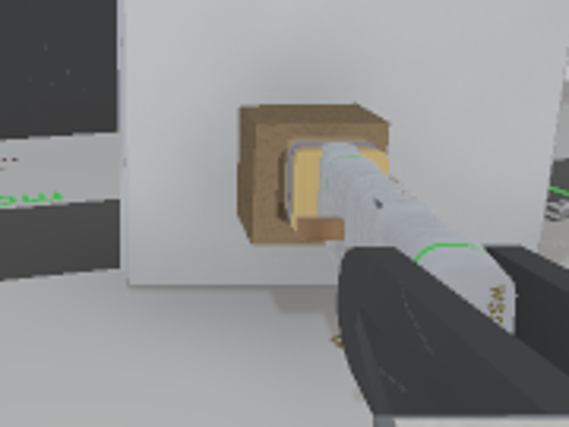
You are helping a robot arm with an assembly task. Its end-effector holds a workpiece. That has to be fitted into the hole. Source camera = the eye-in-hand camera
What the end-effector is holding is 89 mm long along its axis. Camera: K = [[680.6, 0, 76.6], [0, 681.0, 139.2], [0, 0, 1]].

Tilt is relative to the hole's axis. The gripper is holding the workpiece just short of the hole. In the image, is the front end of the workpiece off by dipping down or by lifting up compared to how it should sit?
down

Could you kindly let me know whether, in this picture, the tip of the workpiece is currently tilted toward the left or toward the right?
The tip is tilted toward the right.

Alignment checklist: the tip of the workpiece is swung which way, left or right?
right

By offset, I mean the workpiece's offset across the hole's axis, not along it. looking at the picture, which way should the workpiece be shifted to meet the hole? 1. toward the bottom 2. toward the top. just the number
1

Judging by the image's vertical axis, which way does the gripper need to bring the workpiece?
Down

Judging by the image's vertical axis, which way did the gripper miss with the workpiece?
Up
